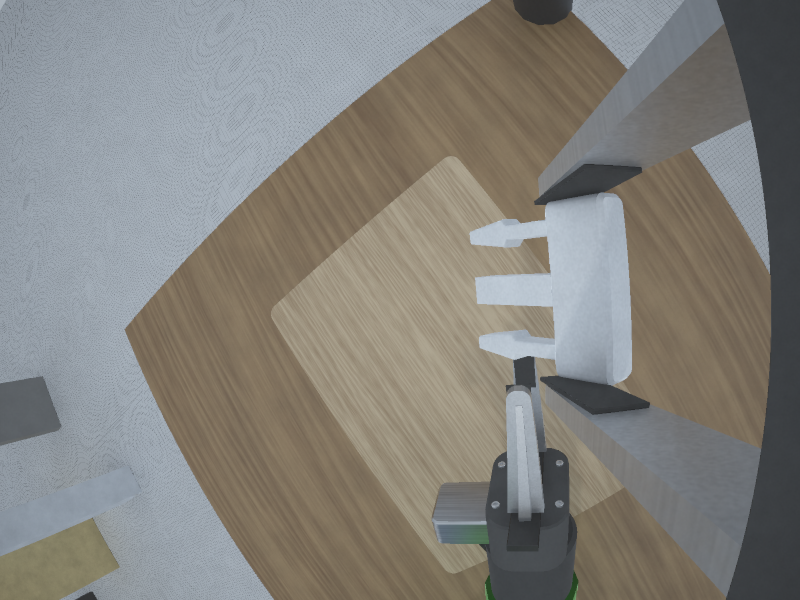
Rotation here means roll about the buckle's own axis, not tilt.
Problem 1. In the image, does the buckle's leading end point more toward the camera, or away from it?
away
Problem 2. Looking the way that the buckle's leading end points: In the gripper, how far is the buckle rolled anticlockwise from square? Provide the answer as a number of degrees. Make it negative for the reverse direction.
5
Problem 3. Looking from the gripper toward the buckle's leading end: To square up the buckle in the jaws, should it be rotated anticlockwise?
no
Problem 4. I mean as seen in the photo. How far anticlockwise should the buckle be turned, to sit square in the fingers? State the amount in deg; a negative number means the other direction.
-5
